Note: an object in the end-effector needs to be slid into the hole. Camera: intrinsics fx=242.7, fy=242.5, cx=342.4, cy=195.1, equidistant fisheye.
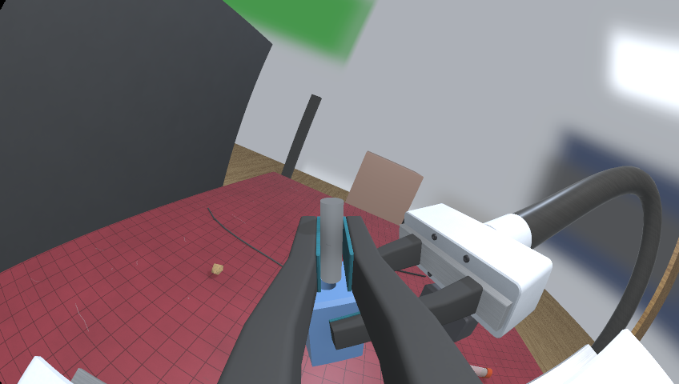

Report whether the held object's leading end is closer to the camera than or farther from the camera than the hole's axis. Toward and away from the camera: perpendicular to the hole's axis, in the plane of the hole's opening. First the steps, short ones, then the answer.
Tip at [331, 277], hole at [326, 284]
Gap along the axis ≈ 11.9 mm
Pushed straight in, it lands at [331, 296]
Its miss has a component of 12.6 px closer to the camera
Scale that way ≈ 1.21 px/mm
Offset = 12.6 / 1.21 = 10.4 mm
=> closer
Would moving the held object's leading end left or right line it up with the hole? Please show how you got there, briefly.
Tip at [331, 277], hole at [326, 284]
Gap along the axis ≈ 11.9 mm
Pushed straight in, it lands at [331, 296]
Its miss has a component of 4.4 px right
Scale that way ≈ 1.97 px/mm
Offset = 4.4 / 1.97 = 2.2 mm
=> left
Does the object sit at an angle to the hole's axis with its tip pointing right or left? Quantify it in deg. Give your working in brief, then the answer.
Tip at [331, 277]
30 mm back along its center line: [331, 218]
If it were straight, that would be at [331, 218]
The difference has a component of 0.0 px left
At about 2.42 px/mm, that's 0.0 / 2.42 = 0.0 mm
Its tail end leans asin(0.0 / 30) = 0° that way
=> 0 degrees
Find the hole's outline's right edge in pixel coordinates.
[335, 284]
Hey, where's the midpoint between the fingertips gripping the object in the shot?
[331, 233]
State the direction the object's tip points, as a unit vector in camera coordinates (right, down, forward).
[-0.03, 0.96, 0.28]
